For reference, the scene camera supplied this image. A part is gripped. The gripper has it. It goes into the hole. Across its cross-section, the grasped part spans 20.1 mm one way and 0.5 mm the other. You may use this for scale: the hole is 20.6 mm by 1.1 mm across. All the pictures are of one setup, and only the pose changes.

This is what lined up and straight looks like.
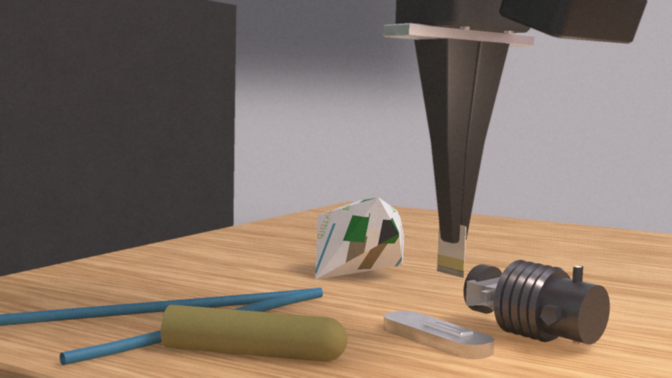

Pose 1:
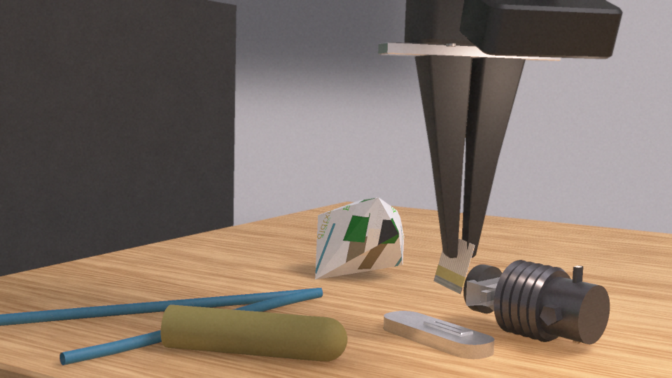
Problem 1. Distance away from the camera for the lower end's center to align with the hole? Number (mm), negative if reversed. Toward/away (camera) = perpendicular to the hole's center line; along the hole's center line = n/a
-1.3
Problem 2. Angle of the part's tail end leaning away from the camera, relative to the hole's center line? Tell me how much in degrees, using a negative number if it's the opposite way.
-1
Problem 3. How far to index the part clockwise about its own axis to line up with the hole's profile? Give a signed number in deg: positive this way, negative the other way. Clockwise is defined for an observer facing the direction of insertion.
4
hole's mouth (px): (447, 325)

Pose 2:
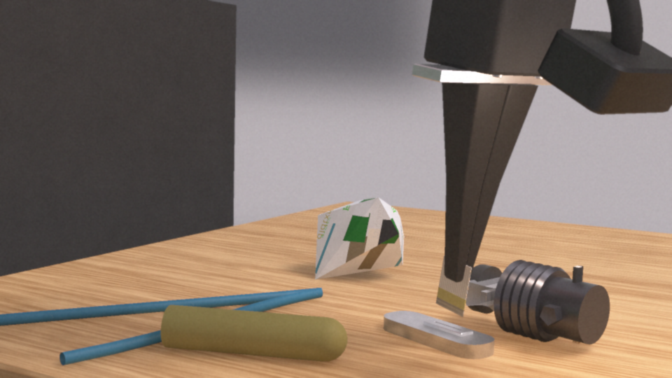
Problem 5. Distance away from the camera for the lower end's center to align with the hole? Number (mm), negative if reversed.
5.3
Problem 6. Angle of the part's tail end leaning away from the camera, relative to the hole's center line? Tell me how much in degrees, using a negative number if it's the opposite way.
-7
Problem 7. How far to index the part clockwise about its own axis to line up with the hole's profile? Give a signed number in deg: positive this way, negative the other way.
2
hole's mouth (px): (447, 325)
